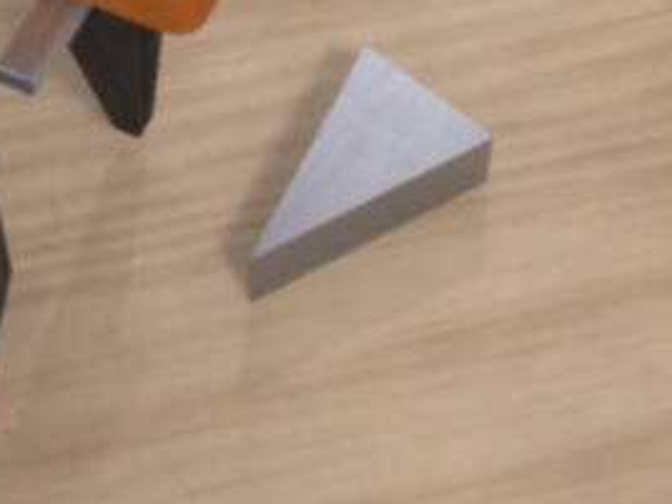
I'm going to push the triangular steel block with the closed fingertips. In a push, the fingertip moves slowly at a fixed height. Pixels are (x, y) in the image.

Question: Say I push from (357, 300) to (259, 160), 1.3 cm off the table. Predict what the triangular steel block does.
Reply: It slides, and turns clockwise by about 50° (seen from above).
